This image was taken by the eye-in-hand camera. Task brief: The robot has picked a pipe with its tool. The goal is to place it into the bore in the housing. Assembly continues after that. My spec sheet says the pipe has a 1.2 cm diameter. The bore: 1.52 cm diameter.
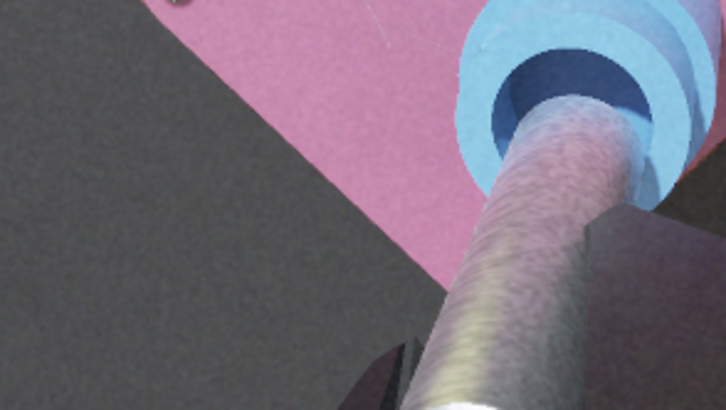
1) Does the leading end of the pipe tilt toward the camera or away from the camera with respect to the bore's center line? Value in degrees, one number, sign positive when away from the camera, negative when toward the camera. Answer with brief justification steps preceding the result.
If it were straight, the pipe would be seen about 22° from end-on
It's seen about 28° from end-on
Its rear end leans 28 - 22 = 6° away from the camera, so its leading end points toward the camera
Final answer: -6

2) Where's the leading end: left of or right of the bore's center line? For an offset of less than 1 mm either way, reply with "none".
right

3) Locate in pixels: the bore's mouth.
[571, 125]

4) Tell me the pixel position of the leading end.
[577, 156]

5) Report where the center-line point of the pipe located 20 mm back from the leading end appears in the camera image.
[540, 272]

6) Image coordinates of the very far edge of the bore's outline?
[546, 196]

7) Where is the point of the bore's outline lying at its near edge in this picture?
[597, 52]

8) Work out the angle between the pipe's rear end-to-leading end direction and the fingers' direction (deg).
12

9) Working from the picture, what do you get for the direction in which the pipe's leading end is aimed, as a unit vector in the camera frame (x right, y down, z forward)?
[0.18, -0.34, 0.92]

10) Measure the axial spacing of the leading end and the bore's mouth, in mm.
5.1

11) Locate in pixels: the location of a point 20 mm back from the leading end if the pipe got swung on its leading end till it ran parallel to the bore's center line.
[546, 247]

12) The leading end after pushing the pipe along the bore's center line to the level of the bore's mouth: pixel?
[583, 137]

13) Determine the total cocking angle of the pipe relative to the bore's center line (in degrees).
6
